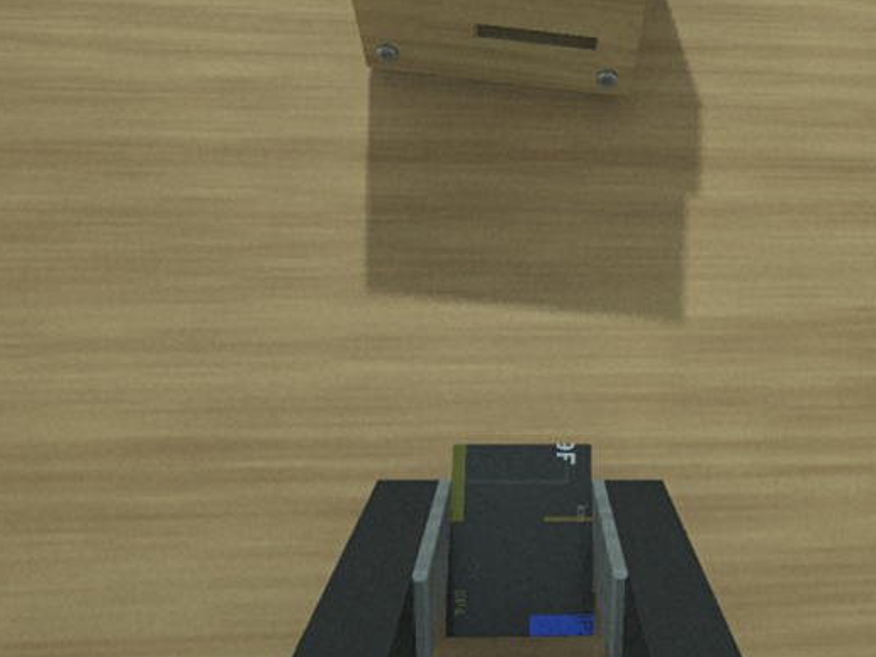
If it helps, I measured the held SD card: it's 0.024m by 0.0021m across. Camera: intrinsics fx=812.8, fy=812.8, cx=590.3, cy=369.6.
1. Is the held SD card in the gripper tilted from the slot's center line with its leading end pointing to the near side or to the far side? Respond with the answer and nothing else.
near side

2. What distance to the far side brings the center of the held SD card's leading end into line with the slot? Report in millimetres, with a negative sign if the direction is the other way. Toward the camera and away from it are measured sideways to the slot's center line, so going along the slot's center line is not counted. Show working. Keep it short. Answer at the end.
Leading end at (522, 445), slot at (536, 38)
Gap along the axis ≈ 87.5 mm
Pushed straight in, it lands at (563, 63)
Its miss has a component of 19.8 px to the far side
Scale that way ≈ 3.49 px/mm
Offset = 19.8 / 3.49 = 5.7 mm
So: -5.7

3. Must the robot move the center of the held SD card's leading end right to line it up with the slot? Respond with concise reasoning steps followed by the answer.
Leading end at (522, 445), slot at (536, 38)
Gap along the axis ≈ 87.5 mm
Pushed straight in, it lands at (563, 63)
Its miss has a component of 30.0 px right
Scale that way ≈ 4.68 px/mm
Offset = 30.0 / 4.68 = 6.4 mm
So: no

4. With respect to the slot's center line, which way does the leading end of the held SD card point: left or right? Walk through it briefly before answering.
Leading end at (522, 445)
30 mm back along its center line: (520, 623)
If it were straight, that would be at (503, 622)
The difference has a component of 17.5 px right
At about 6.18 px/mm, that's 17.5 / 6.18 = 2.8 mm
Its back end leans asin(2.8 / 30) = 5° that way, so its leading end points left
So: left

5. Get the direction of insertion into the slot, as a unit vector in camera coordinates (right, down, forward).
[0.07, -0.92, 0.40]

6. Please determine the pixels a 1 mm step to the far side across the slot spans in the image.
3.6

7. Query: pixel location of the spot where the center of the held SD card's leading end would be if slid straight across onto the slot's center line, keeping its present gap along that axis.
(486, 430)
